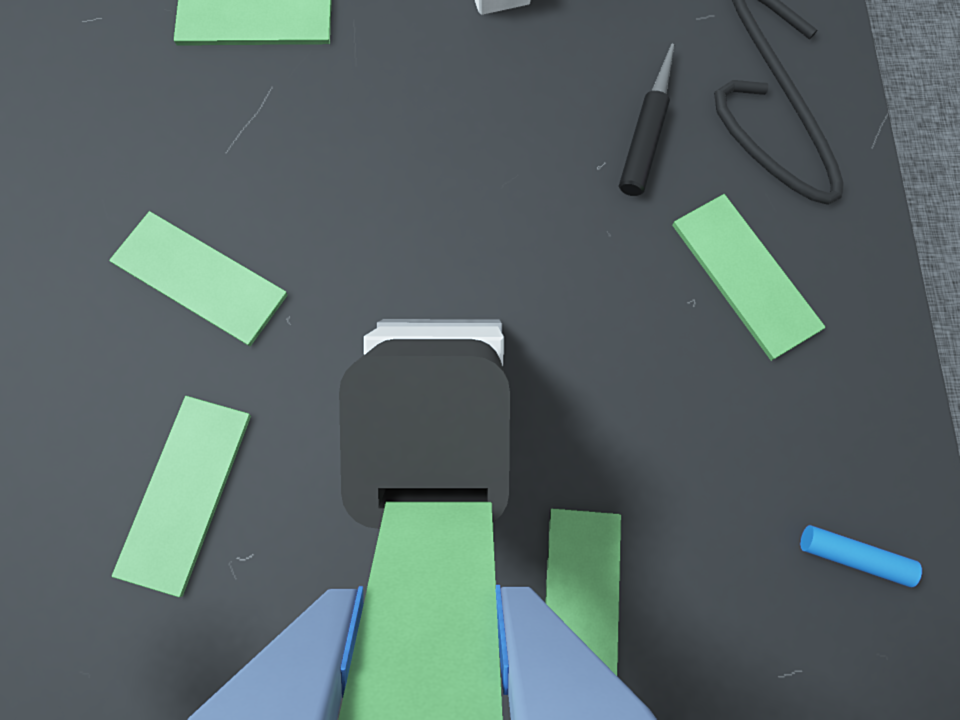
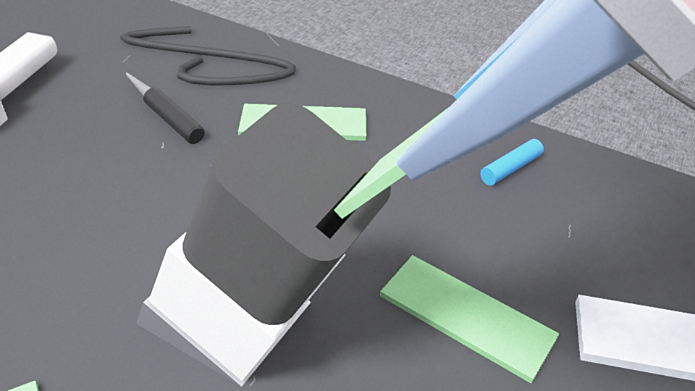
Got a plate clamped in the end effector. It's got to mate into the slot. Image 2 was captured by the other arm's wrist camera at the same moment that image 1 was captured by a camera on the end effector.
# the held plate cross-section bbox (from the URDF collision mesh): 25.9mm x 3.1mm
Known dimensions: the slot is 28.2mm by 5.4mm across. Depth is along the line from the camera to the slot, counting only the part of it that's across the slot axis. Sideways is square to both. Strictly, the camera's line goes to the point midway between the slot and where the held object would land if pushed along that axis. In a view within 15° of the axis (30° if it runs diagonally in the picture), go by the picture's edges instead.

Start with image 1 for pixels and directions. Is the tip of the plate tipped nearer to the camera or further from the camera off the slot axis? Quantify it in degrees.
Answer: nearer, 12°
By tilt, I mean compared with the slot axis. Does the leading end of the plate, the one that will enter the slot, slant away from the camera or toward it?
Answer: toward
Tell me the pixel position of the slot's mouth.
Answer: x=433, y=498
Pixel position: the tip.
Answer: x=438, y=507
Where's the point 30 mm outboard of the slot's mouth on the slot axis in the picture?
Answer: x=426, y=541
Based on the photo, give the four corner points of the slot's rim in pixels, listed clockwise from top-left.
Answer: x=378, y=487, x=488, y=487, x=488, y=508, x=378, y=508
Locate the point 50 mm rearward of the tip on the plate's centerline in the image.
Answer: x=427, y=650
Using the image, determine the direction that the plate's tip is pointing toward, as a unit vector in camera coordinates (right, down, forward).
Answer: [-0.01, -0.32, 0.95]
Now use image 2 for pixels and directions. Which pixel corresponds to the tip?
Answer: x=361, y=187
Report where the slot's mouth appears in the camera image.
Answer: x=348, y=203
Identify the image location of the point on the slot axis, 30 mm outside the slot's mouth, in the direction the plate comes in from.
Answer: x=393, y=142
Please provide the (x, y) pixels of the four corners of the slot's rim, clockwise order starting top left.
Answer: x=365, y=171, x=379, y=182, x=330, y=239, x=315, y=226
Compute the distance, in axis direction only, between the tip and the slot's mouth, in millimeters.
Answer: 7.0 mm
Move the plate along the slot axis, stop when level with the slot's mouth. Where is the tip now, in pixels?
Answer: x=352, y=200
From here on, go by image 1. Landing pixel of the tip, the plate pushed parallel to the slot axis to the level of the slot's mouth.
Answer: x=439, y=498
